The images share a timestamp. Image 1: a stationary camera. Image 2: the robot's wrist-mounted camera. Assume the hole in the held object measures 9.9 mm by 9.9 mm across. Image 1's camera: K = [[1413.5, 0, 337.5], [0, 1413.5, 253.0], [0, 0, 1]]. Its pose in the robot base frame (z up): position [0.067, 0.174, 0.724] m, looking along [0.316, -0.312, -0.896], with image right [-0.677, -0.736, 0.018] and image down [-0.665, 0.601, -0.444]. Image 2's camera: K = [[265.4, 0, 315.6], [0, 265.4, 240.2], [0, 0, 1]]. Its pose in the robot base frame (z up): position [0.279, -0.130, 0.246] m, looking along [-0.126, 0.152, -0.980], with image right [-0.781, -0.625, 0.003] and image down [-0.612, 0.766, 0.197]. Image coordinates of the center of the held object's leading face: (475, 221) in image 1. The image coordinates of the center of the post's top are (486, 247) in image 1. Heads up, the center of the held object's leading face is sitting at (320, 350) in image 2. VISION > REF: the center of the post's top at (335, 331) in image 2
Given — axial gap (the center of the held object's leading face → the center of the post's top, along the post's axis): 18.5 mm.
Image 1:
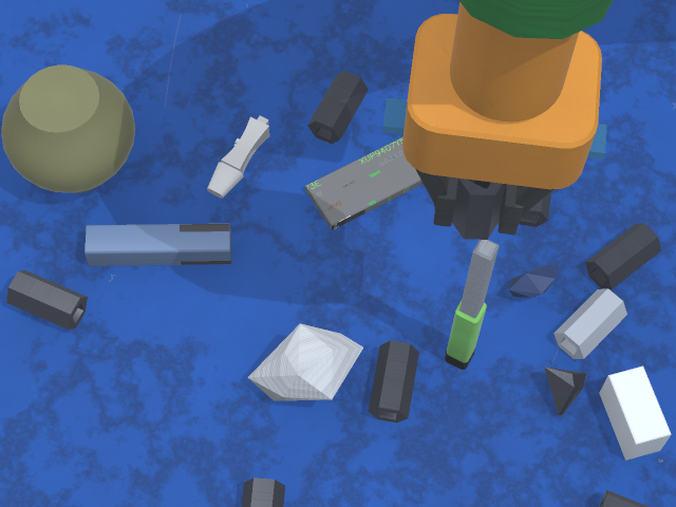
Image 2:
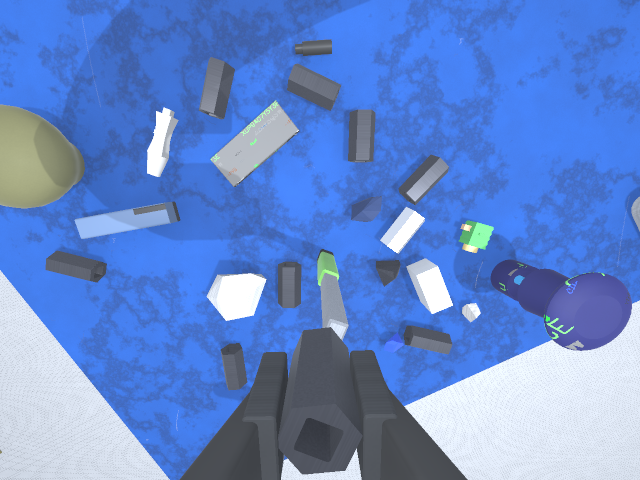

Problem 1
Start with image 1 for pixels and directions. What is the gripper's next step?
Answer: Tilt the held object's tail end 2° toward the camera, pivoting on its leading end. Shift the held object 8 mm right and 2 mm toward the camera. Then guide it straight on.
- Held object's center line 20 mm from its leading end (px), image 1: (478, 199)
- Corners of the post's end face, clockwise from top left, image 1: (482, 237), (497, 244), (490, 257), (475, 250)
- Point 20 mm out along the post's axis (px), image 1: (491, 227)
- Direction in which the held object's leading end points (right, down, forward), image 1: [0.01, 0.49, 0.87]
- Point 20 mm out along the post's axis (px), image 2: (339, 359)
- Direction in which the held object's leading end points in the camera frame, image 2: [0.03, -0.15, 0.99]
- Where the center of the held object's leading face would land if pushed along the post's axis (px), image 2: (319, 326)
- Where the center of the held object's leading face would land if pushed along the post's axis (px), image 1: (470, 240)
